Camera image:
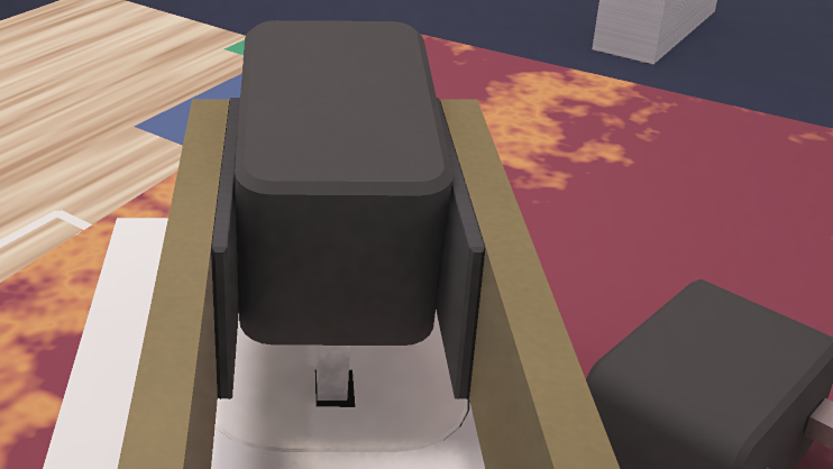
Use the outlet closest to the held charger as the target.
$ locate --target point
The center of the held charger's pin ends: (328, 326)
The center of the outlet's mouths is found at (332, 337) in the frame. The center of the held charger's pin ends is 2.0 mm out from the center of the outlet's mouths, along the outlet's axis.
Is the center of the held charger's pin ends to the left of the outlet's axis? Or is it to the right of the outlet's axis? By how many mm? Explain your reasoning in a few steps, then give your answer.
Bottom at (328, 326), outlet at (332, 337)
Gap along the axis ≈ 2.0 mm
Pushed straight in, it lands at (328, 337)
Its miss has a component of 3.5 px to the left
Scale that way ≈ 6.81 px/mm
Offset = 3.5 / 6.81 = 0.5 mm
Answer: left, 0.5 mm
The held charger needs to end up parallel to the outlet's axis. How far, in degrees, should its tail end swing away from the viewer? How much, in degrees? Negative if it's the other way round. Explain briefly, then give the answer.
If it were straight, the held charger would be seen about 52° from end-on
It's seen about 45° from end-on
Its tail end leans 52 - 45 = 7° toward the viewer, so its bottom points away from the viewer
Answer: 7
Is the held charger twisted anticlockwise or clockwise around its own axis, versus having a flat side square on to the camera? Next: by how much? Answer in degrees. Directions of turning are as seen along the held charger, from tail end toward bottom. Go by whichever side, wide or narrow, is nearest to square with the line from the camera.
anticlockwise, 4°
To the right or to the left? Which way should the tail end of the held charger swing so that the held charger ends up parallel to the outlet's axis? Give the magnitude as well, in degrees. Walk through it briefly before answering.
Bottom at (328, 326)
30 mm back along its center line: (335, 161)
If it were straight, that would be at (332, 145)
The difference has a component of 3.4 px to the right
At about 7.67 px/mm, that's 3.4 / 7.67 = 0.4 mm
Its tail end leans asin(0.4 / 30) = 1° that way, so its bottom points to the left
Answer: left, 1°
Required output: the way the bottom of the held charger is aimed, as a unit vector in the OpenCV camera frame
[-0.01, 0.81, 0.58]
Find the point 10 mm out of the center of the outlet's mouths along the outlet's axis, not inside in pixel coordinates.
(333, 281)
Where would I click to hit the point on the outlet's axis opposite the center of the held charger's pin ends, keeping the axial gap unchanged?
(332, 326)
